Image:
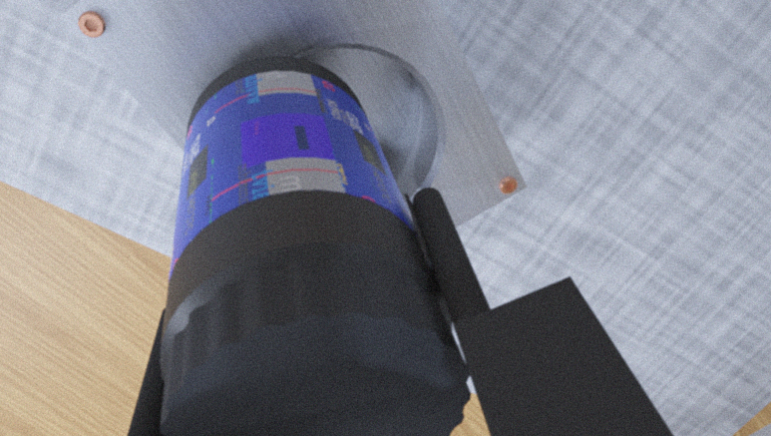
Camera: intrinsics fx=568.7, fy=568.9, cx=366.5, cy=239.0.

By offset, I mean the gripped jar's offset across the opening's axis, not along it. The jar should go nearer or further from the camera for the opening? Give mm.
Further, 9.7 mm.

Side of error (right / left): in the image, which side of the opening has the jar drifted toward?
Left

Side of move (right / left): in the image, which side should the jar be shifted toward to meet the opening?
Right

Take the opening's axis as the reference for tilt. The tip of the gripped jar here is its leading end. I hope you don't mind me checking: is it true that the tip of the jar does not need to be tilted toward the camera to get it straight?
Yes

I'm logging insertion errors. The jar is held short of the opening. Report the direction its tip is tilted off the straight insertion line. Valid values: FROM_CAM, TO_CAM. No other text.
TO_CAM

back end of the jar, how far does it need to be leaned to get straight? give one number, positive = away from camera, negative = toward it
-2°
